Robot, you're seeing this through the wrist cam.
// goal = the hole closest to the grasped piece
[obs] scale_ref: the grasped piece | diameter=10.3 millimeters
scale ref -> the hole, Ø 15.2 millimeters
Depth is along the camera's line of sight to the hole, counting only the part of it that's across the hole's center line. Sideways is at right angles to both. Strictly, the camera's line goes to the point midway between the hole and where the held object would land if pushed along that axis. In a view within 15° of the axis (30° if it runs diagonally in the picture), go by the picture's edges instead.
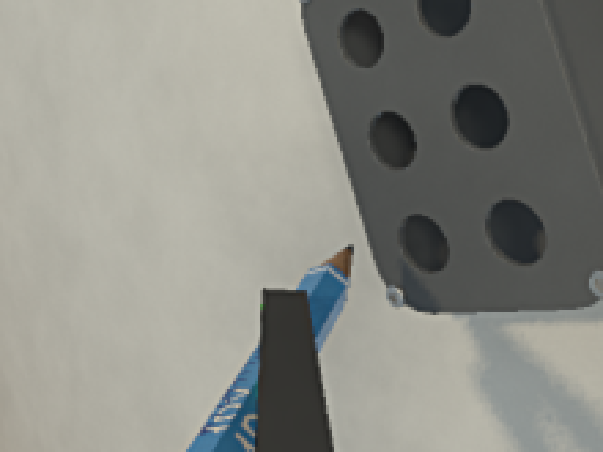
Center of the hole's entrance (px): (422, 244)
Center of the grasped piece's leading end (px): (351, 246)
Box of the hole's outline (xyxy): [398, 215, 447, 274]
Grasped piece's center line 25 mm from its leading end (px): (320, 297)
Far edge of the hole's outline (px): (402, 253)
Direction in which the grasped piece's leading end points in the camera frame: [0.36, -0.27, 0.89]
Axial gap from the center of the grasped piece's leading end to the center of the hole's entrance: 22.3 mm
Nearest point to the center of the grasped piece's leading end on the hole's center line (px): (363, 272)
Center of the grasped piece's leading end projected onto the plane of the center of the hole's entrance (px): (411, 220)

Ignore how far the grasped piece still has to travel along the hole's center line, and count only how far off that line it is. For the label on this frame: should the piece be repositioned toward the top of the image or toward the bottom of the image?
Bottom

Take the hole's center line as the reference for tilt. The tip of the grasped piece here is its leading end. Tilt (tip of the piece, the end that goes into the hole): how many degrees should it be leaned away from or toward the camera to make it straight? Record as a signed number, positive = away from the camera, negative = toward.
-22°

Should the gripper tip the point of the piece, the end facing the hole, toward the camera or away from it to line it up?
Toward the camera
